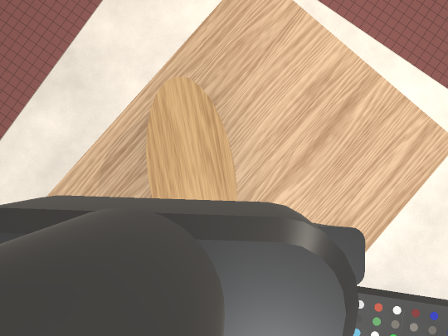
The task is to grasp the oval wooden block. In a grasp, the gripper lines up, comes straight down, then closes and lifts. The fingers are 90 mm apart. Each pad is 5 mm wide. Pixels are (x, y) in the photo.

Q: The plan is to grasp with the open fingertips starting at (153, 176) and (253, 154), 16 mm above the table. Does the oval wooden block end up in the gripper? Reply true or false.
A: true
